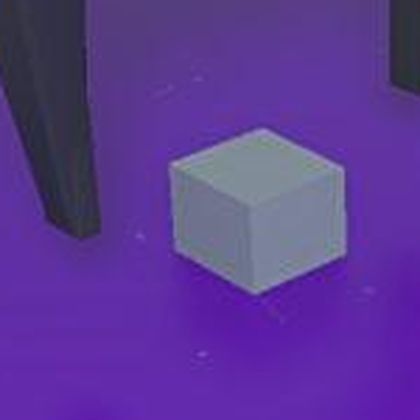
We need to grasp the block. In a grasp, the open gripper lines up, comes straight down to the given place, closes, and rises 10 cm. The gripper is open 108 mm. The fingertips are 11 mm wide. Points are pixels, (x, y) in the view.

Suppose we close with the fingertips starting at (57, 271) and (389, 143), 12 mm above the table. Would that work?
Yes.
